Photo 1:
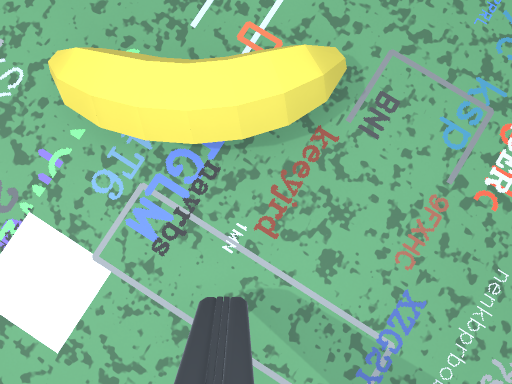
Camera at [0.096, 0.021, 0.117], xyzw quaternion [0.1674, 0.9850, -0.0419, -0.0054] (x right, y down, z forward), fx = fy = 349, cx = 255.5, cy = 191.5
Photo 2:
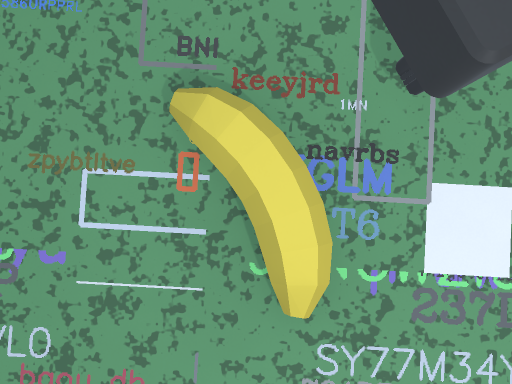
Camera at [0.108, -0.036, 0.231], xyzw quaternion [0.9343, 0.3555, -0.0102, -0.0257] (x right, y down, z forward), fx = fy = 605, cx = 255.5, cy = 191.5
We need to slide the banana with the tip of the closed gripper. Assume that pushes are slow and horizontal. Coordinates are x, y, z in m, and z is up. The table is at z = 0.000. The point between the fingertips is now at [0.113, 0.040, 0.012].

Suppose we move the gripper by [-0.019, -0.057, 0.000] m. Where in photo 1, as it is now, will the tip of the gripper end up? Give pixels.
[220, 101]

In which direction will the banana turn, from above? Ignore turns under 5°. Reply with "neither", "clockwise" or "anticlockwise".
anticlockwise

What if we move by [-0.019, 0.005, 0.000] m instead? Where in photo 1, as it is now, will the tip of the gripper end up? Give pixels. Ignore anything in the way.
[290, 297]
